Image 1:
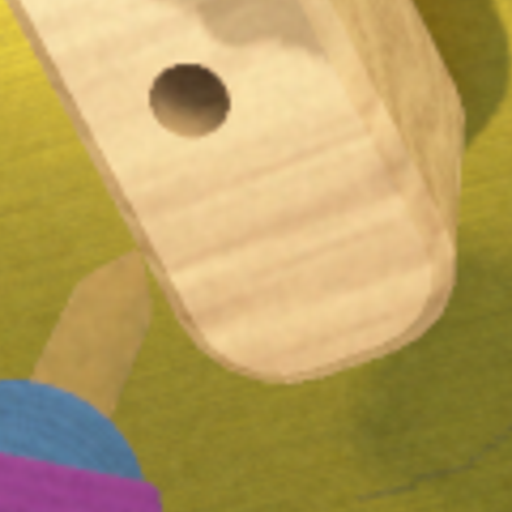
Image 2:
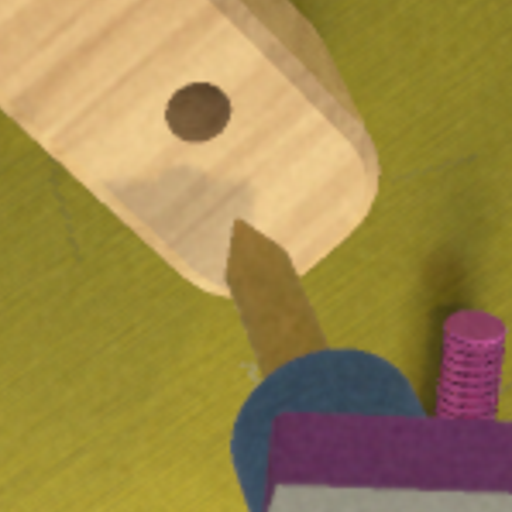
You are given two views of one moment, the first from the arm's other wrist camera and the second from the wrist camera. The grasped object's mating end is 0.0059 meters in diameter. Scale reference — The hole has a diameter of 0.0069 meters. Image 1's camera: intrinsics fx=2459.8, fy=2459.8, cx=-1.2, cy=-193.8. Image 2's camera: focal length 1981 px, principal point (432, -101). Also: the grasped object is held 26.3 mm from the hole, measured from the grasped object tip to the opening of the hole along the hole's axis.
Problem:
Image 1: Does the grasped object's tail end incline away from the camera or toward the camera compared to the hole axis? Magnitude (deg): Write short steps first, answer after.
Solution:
If it were straight, the grasped object would be seen about 29° from end-on
It's seen about 28° from end-on
Its tail end leans 29 - 28 = 1° toward the camera, so its tip points away from the camera
Answer: toward, 1°
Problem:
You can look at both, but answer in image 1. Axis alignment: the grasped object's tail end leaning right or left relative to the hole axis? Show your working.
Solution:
Tip at (136, 254)
20 mm back along its center line: (76, 383)
If it were straight, that would be at (90, 393)
The difference has a component of 15.9 px left
At about 15.13 px/mm, that's 15.9 / 15.13 = 1.1 mm
Its tail end leans asin(1.1 / 20) = 3° that way, so its tip points right
Answer: left
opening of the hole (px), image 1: (189, 100)
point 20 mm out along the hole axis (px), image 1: (154, 206)
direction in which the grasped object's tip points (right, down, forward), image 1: [0.25, -0.26, 0.93]
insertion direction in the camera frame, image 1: [0.20, -0.29, 0.93]
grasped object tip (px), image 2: (238, 222)
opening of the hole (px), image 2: (198, 112)
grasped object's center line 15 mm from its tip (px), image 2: (273, 307)
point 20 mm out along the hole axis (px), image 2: (225, 200)
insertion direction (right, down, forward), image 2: [-0.24, -0.32, 0.92]
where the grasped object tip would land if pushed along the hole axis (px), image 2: (200, 103)
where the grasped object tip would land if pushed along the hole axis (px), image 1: (183, 110)
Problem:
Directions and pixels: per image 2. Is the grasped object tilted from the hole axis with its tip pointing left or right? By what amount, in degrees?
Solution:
left, 3°
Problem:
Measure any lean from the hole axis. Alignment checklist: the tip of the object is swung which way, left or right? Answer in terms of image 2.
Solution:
left
